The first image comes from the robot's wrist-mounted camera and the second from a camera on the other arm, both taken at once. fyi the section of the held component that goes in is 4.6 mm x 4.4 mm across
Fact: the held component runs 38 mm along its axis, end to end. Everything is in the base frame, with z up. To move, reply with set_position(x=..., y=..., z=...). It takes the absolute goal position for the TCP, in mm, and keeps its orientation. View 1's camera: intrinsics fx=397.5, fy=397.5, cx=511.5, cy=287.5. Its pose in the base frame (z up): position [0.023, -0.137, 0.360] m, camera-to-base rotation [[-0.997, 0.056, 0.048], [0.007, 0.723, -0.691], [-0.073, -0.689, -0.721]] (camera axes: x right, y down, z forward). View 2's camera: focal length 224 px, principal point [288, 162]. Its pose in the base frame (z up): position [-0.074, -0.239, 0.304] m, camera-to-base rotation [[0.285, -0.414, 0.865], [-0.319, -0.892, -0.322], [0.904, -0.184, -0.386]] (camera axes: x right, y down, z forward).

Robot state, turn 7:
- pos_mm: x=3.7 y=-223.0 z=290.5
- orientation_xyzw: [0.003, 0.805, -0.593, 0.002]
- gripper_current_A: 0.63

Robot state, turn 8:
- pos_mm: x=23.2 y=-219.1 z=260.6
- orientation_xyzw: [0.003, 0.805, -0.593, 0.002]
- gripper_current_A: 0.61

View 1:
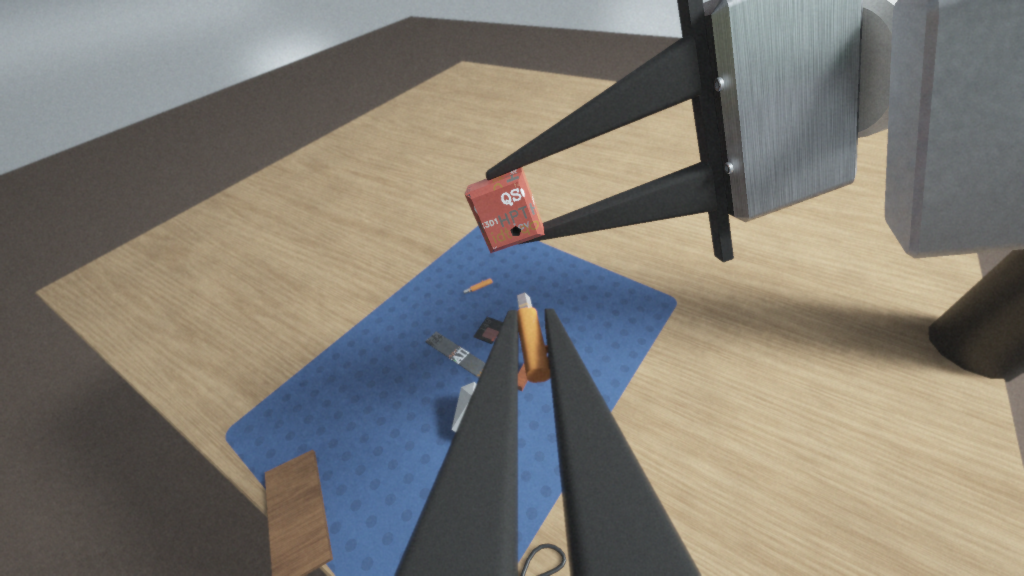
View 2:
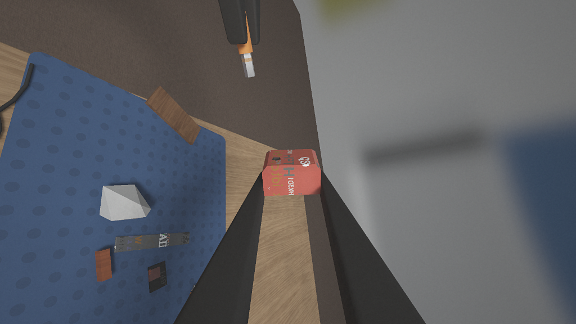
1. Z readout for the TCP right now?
260.6 mm

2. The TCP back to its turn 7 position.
set_position(x=3.7, y=-223.0, z=290.5)

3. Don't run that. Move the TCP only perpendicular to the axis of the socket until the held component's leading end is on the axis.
set_position(x=25.3, y=-221.8, z=269.4)
